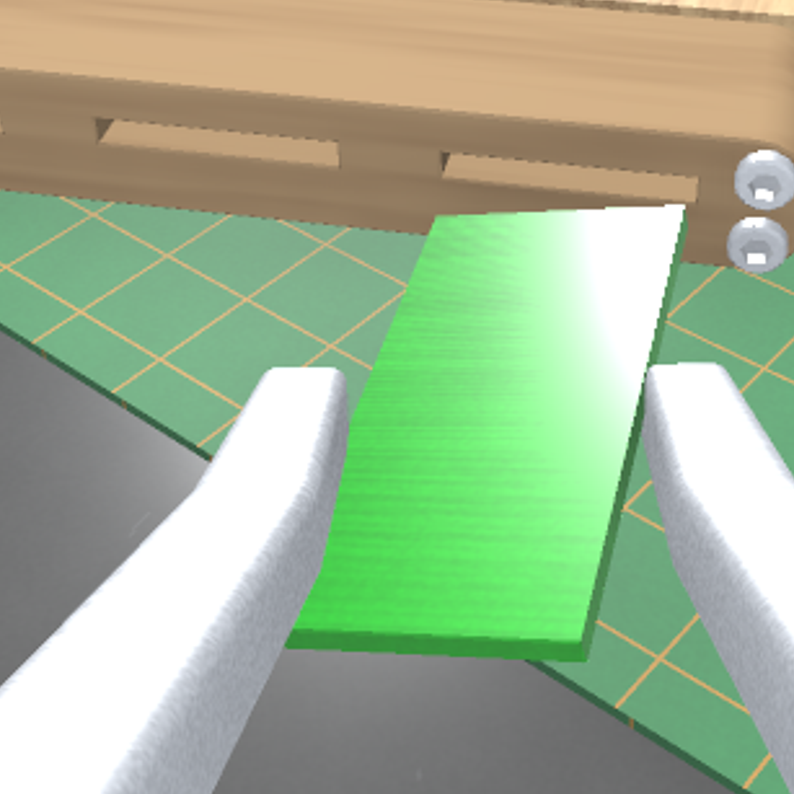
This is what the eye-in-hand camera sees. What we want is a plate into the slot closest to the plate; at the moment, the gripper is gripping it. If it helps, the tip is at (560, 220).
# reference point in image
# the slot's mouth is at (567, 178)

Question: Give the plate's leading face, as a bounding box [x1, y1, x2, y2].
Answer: [436, 204, 688, 235]

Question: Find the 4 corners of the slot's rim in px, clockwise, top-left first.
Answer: (440, 153), (697, 179), (695, 203), (441, 178)

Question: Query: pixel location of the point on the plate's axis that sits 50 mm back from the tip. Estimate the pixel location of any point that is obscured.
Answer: (449, 560)

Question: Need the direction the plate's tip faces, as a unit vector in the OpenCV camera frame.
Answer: [0.22, -0.68, 0.70]

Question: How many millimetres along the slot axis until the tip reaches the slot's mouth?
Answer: 5 mm

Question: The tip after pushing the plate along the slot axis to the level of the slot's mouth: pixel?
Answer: (566, 196)

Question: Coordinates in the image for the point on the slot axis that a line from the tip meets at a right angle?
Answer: (561, 202)

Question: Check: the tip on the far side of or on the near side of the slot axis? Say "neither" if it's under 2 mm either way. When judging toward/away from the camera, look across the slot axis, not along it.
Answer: Far side

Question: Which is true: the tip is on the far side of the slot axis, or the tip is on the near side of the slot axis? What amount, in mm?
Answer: Far side, 2 mm

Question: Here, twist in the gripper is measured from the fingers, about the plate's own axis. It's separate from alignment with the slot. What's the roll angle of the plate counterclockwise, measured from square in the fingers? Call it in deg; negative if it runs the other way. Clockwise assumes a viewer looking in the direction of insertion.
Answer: 13

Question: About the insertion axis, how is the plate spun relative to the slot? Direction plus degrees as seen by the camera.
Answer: CCW 12°

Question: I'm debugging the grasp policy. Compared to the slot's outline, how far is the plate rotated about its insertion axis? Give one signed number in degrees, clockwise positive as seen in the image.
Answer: -12°

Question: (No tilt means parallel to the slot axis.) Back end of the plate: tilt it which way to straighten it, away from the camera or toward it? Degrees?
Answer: Toward the camera, 3°

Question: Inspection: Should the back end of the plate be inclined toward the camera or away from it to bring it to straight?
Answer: The back end should be inclined 3° toward the camera.

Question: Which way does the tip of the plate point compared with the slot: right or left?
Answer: Right
